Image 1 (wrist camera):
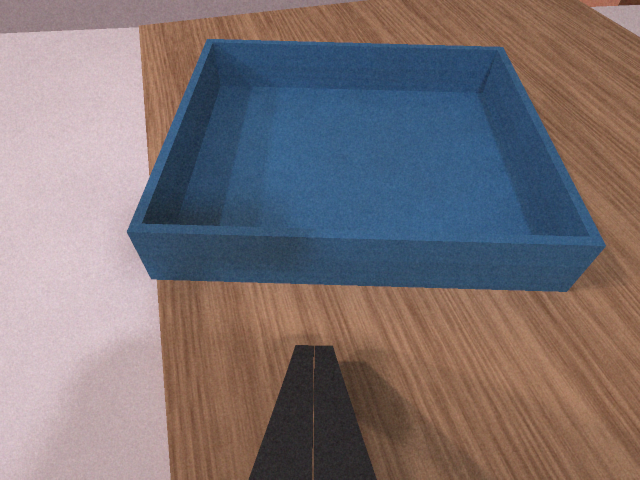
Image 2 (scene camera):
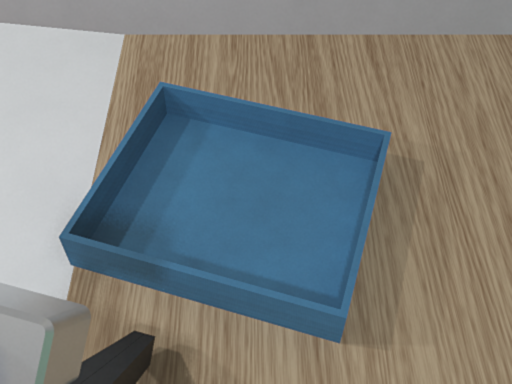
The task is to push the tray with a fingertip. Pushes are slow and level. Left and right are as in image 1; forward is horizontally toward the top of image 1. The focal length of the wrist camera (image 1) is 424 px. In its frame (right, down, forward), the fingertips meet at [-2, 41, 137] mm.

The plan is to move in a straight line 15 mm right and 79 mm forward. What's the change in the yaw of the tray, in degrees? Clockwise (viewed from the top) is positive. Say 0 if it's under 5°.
0

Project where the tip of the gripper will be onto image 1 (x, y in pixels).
[350, 195]

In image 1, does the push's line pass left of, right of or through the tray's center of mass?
Through it
